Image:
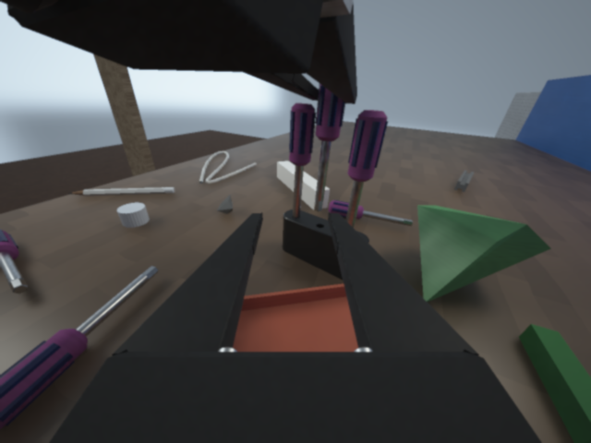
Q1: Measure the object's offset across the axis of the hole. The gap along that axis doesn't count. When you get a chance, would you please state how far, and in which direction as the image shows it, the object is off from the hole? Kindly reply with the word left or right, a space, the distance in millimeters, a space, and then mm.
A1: left 3.5 mm
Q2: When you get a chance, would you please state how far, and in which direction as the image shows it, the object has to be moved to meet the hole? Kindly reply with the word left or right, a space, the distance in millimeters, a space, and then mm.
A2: right 3.5 mm
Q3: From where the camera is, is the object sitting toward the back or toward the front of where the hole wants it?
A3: back
